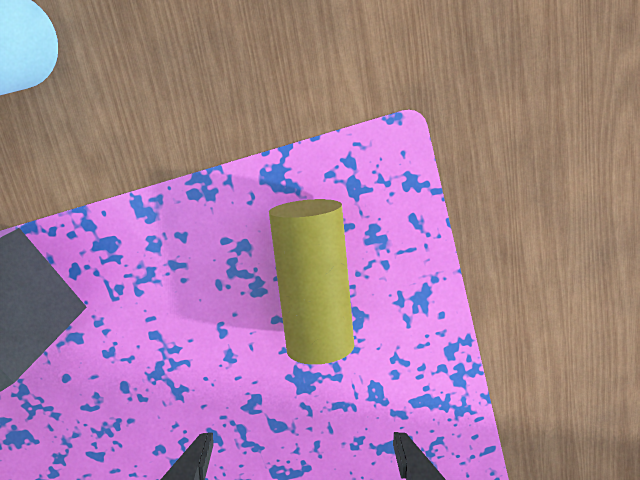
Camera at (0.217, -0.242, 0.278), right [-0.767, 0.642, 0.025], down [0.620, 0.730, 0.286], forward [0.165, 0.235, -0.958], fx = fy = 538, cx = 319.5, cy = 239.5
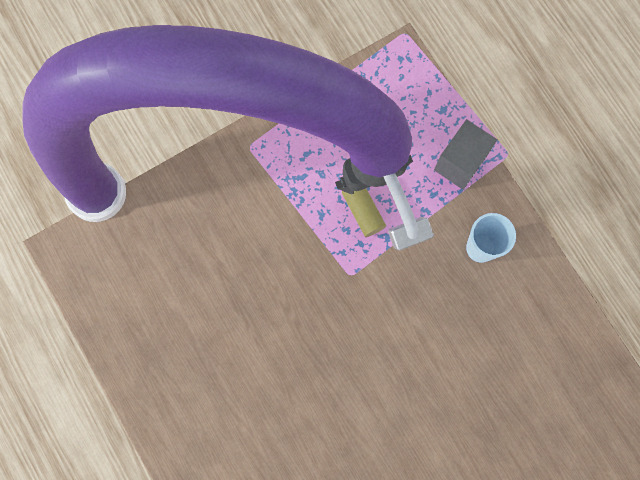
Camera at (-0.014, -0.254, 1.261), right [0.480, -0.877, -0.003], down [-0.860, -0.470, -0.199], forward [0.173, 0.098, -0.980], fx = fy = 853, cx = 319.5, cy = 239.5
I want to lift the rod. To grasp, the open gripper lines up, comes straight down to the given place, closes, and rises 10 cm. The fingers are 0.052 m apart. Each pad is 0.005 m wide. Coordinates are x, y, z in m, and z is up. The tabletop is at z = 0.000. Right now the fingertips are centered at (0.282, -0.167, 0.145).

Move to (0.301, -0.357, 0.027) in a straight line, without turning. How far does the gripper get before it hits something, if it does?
About 0.144 m
